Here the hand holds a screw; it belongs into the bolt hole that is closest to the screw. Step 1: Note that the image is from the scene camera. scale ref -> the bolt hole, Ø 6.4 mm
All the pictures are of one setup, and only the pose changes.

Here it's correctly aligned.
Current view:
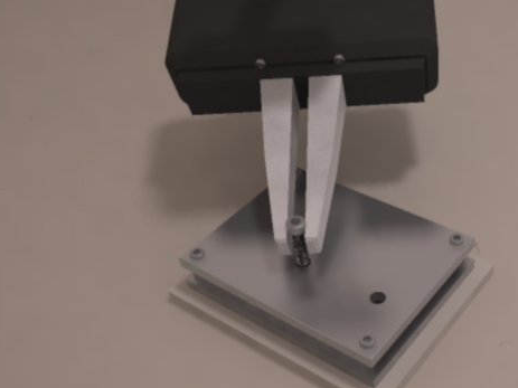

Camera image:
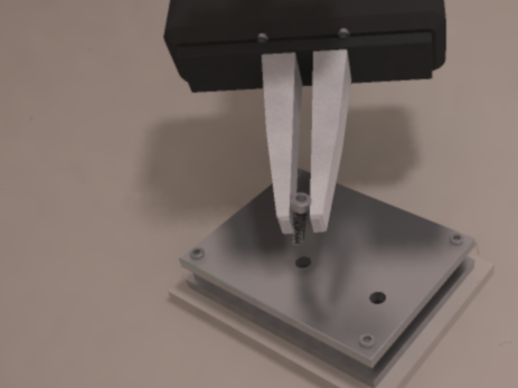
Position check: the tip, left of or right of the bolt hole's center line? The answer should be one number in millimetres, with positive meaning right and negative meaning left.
-1
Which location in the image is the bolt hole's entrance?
(303, 262)

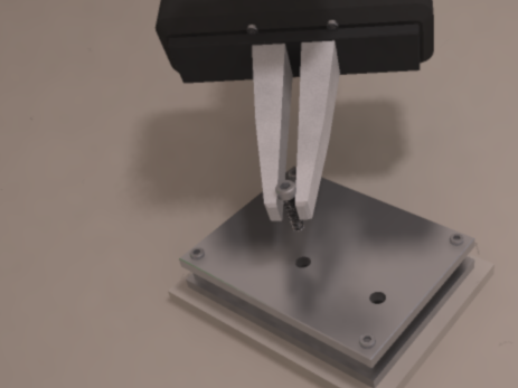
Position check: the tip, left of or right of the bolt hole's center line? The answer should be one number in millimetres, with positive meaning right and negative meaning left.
1
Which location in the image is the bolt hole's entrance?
(303, 262)

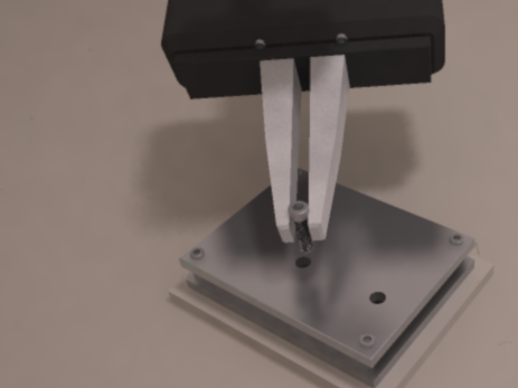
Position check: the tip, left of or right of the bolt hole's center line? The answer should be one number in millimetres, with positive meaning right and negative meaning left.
2
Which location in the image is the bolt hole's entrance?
(303, 262)

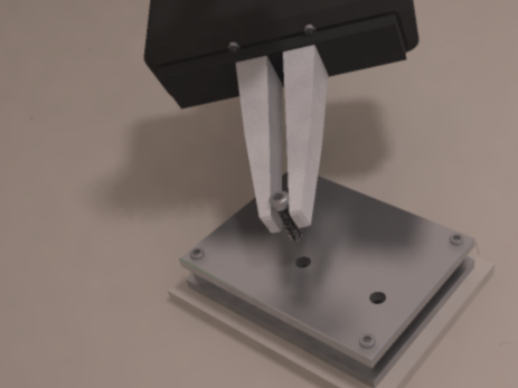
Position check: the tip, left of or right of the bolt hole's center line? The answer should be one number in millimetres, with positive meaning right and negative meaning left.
-1
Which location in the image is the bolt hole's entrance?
(303, 262)

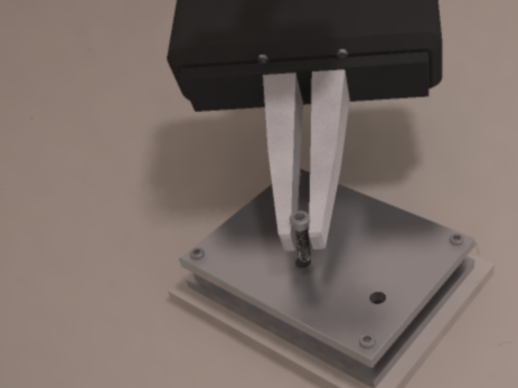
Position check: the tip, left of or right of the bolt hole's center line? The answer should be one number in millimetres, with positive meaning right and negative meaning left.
1
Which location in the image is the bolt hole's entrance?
(303, 262)

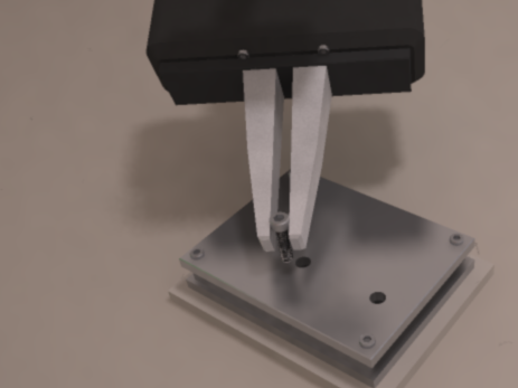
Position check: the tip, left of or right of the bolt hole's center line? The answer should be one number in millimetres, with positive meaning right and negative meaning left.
-6
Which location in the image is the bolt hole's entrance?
(303, 262)

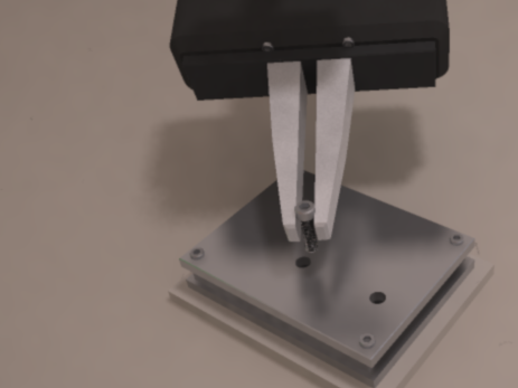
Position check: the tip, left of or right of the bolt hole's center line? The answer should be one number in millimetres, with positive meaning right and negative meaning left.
4
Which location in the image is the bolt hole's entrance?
(303, 262)
